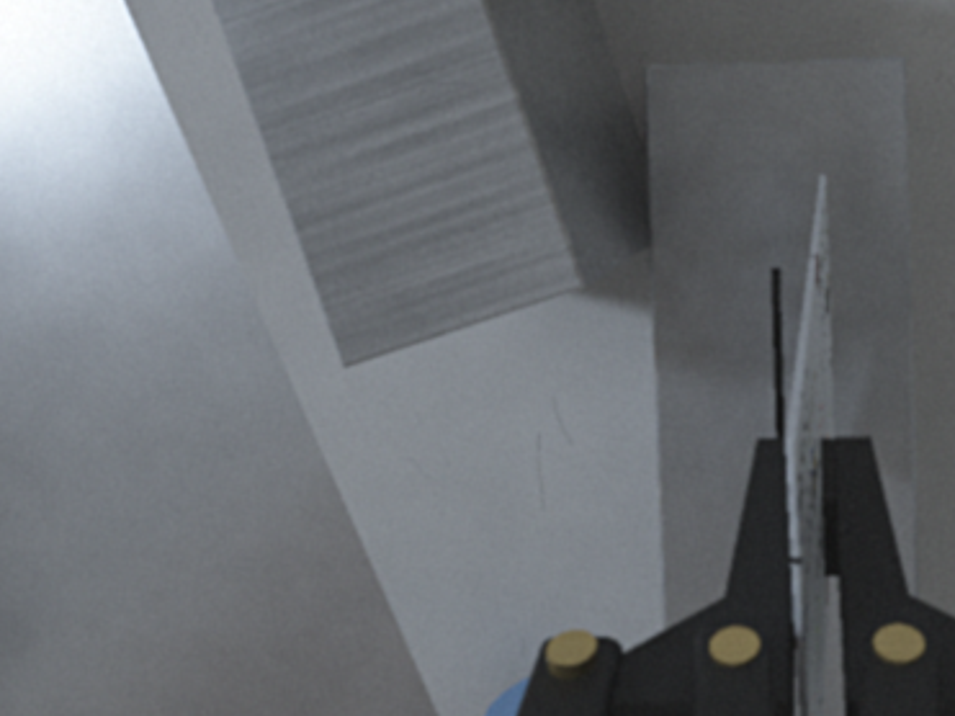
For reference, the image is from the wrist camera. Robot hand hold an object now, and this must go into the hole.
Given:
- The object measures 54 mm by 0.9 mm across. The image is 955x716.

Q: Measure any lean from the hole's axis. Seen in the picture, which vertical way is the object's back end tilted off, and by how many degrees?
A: Down, 13.8°

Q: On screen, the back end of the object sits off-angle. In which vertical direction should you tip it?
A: Up

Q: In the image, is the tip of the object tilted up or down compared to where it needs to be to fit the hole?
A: up

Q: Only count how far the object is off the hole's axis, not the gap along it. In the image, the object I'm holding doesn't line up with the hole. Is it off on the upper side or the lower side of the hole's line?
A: upper

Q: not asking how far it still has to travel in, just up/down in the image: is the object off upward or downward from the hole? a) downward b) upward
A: b

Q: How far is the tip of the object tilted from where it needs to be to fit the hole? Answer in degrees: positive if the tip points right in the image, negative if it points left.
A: +2.5°

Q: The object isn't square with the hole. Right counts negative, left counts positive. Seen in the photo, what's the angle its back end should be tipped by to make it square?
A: -2.5°

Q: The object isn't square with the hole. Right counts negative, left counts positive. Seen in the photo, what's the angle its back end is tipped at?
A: 2.5°

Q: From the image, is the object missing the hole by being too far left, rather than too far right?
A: No

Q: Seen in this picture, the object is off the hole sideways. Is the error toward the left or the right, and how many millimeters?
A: Toward the right, 9 mm

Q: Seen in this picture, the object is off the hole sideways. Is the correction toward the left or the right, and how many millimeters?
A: Toward the left, 9 mm
